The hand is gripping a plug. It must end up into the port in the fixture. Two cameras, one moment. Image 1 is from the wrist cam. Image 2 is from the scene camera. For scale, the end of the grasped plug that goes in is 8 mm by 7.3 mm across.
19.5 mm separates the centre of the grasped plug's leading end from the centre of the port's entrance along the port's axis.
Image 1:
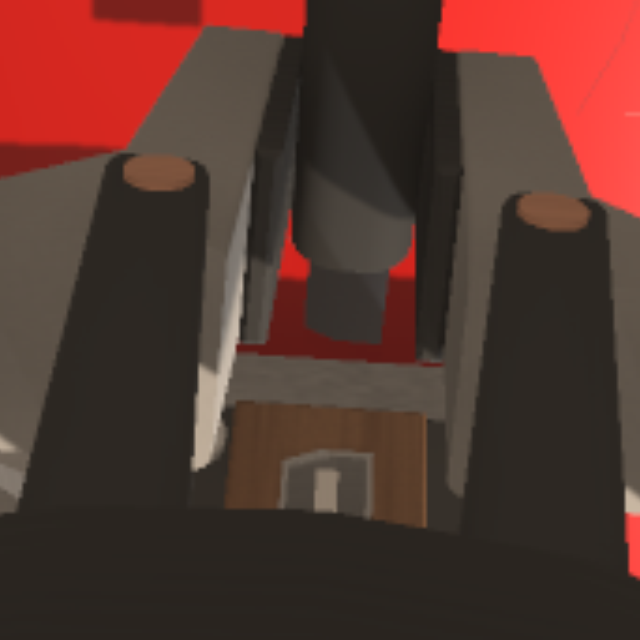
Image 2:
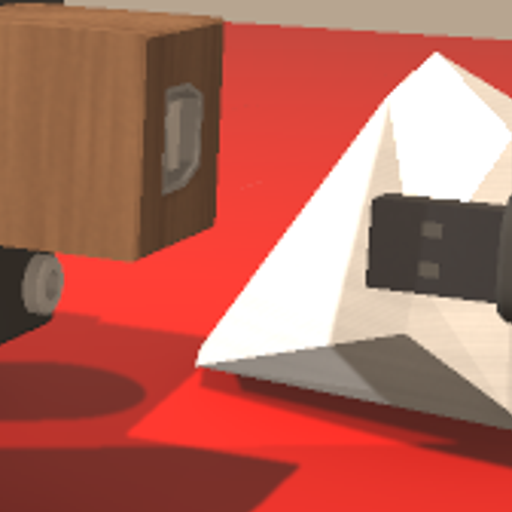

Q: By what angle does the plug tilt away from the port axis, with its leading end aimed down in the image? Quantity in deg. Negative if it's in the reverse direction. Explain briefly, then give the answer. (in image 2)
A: Leading end at (379, 237)
10 mm back along its center line: (489, 250)
If it were straight, that would be at (489, 250)
The difference has a component of 0.0 px up in the image
At about 11.45 px/mm, that's 0.0 / 11.45 = 0.0 mm
Its back end leans asin(0.0 / 10) = 0° that way
Answer: 0

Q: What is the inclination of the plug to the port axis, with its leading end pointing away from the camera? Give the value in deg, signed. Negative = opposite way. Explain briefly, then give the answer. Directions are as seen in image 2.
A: Leading end at (379, 237)
10 mm back along its center line: (489, 250)
If it were straight, that would be at (489, 250)
The difference has a component of 0.0 px away from the camera
At about 2.68 px/mm, that's 0.0 / 2.68 = 0.0 mm
Its back end leans asin(0.0 / 10) = 0° that way
Answer: 0

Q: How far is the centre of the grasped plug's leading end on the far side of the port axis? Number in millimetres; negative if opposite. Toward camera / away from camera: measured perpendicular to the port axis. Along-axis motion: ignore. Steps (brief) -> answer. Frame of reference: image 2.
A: Image 2: leading end at (379, 237), port at (183, 136)
Image 1: leading end at (344, 307), port at (326, 494)
Let g be the gap along the axis, d the offset away from image 2's camera, and s the offset downward in image 2
s ≈ 7.2 mm
In image 2 it looks 18.5 mm out along the axis: 0.93 g + 0.37 d - 0.01 s = 18.5
In image 1 it looks 0.1 mm across the axis (right is positive): -0.99 d + 0.14 s = 0.1
Solving: g = 19.6 mm, d = 0.9 mm
Answer: 0.9

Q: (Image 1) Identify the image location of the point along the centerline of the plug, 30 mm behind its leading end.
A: (366, 80)

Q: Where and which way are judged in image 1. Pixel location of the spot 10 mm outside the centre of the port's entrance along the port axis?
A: (332, 434)

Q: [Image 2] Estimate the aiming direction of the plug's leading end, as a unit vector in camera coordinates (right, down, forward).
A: [-0.90, -0.11, 0.43]

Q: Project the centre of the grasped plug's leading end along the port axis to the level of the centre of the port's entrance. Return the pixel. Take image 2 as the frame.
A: (178, 213)

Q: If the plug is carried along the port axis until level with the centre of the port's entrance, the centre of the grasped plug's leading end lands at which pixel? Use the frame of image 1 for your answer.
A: (333, 429)
